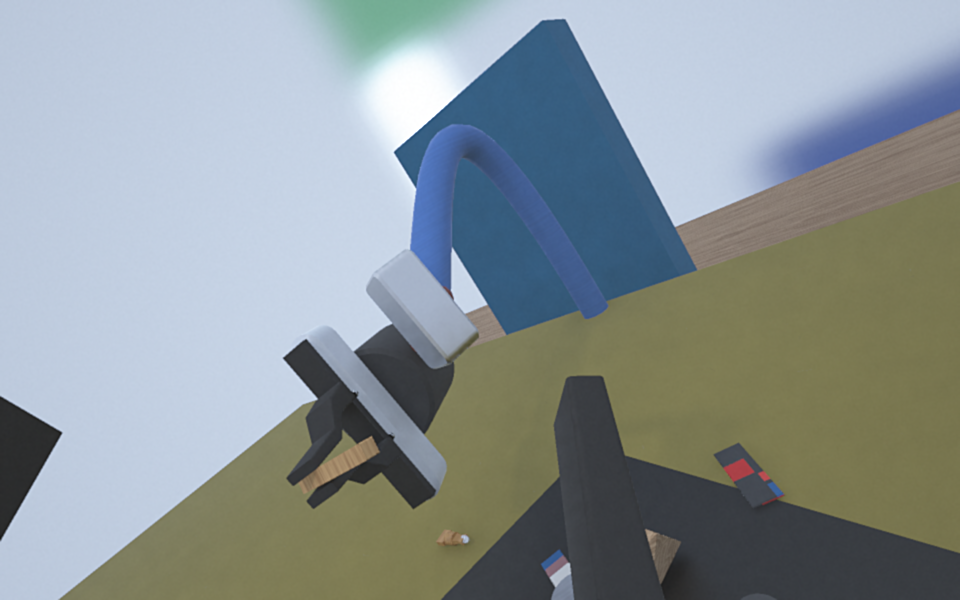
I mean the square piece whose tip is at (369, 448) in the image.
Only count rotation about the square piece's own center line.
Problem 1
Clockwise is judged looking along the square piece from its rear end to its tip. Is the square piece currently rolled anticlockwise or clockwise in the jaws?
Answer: anticlockwise
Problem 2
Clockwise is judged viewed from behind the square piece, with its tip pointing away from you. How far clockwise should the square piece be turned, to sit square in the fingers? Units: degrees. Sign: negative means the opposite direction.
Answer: 16.2
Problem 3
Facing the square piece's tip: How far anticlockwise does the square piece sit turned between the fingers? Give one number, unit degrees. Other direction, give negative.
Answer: -16.2
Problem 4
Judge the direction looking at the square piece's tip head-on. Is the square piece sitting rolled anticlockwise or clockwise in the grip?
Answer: clockwise
